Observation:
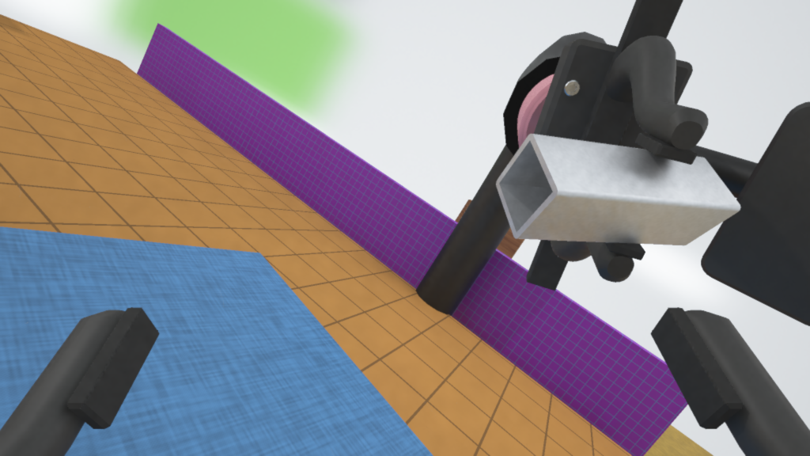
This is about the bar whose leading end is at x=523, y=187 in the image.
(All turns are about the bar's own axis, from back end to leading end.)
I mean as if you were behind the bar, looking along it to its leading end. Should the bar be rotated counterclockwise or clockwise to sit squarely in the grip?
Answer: clockwise

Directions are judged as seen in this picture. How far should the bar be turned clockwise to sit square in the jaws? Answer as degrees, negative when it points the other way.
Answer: -29
